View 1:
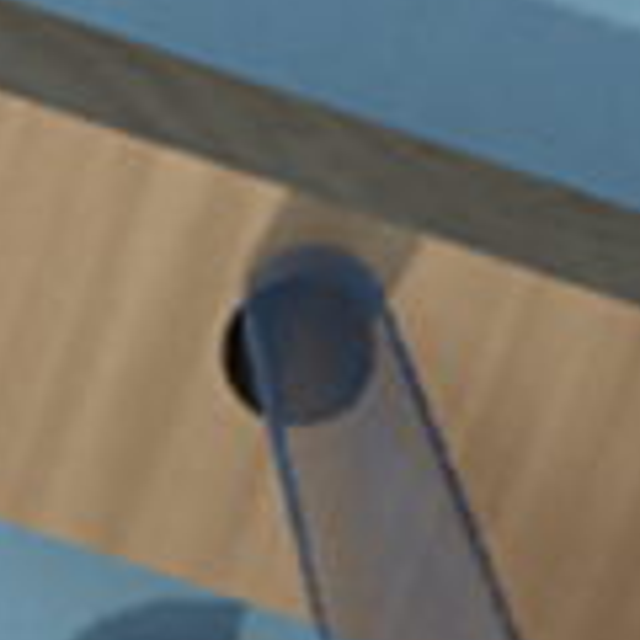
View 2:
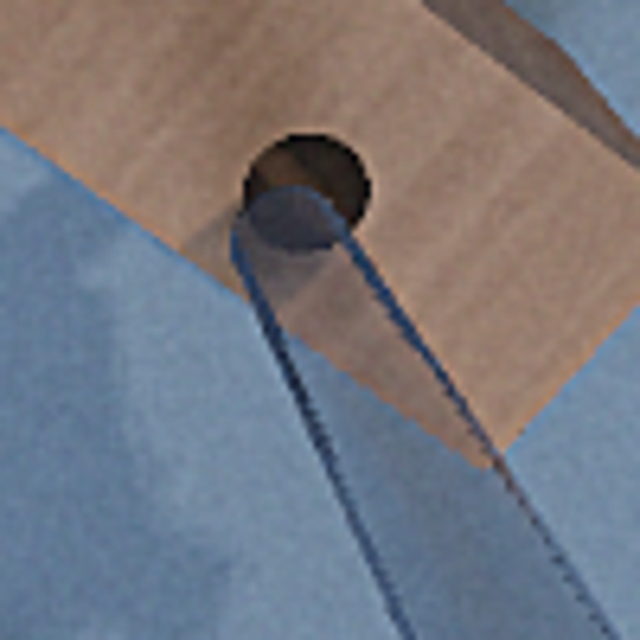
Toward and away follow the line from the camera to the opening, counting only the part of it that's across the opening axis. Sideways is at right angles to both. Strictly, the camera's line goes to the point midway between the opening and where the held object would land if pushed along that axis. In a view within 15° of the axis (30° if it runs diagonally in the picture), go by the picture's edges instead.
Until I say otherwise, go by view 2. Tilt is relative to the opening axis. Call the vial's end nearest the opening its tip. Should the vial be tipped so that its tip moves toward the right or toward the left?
Its tip should move toward the right.

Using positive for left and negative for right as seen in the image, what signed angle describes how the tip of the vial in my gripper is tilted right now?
4°

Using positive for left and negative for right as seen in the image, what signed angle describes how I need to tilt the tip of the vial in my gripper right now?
-4°

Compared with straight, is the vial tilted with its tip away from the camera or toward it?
It's tilted with its tip away from the camera.

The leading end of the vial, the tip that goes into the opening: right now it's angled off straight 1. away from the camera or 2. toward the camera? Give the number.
1

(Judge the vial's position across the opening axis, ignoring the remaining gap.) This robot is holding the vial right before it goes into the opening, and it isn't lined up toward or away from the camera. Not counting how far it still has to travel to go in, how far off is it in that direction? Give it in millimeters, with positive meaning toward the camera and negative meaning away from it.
-2.9 mm

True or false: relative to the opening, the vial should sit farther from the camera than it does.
False

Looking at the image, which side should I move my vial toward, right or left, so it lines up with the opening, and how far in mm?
Right, 3.1 mm
